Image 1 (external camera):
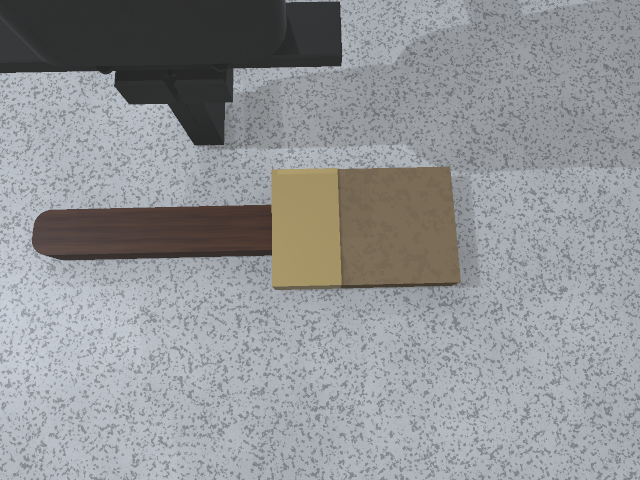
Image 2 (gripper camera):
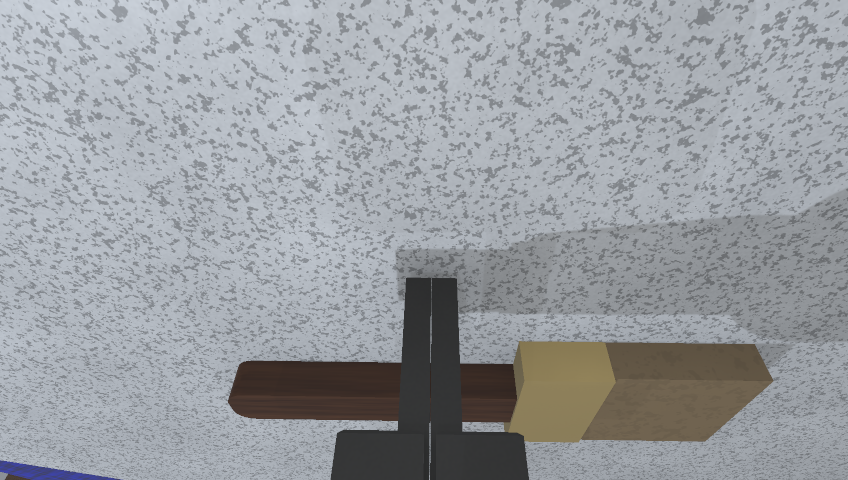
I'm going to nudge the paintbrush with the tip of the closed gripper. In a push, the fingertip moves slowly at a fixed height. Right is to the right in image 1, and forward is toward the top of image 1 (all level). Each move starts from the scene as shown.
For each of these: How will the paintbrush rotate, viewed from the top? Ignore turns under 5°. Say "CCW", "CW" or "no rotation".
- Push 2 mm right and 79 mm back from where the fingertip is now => CCW
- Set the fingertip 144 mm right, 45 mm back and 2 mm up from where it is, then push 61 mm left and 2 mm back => no rotation
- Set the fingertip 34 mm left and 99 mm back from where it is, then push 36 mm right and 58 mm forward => CW
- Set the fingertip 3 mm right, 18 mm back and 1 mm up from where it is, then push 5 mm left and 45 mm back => CCW
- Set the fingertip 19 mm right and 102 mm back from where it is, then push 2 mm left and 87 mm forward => CW
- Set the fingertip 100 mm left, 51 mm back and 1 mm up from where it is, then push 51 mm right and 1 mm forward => no rotation
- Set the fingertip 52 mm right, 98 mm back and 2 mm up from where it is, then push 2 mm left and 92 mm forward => CCW
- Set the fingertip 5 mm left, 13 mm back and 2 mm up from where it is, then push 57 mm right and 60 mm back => CCW
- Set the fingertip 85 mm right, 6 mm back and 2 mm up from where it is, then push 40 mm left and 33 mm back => CW
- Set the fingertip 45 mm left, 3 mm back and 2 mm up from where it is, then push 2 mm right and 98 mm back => CCW
